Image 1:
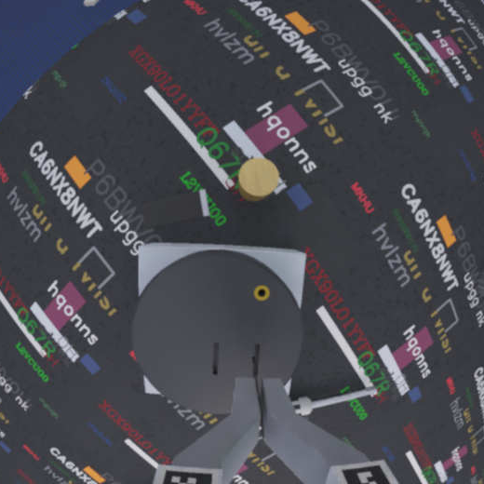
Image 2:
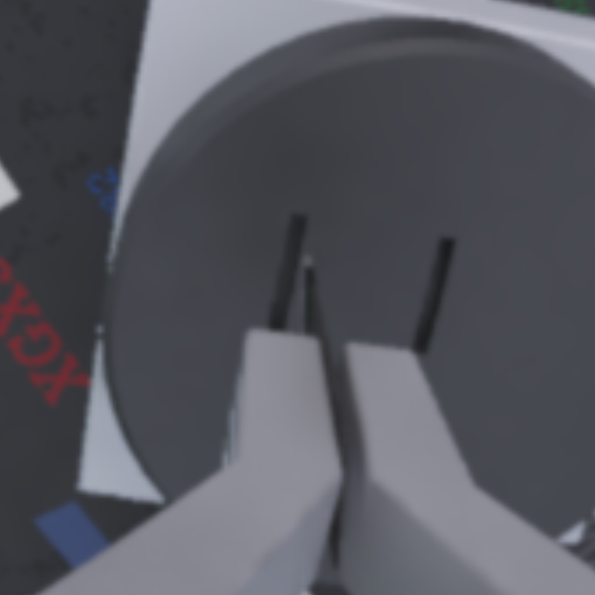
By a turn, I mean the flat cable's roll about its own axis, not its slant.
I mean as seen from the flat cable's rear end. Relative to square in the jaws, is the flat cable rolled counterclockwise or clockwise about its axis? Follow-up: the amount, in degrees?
counterclockwise, 9°

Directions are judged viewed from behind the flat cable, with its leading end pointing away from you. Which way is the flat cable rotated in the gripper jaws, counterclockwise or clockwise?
counterclockwise
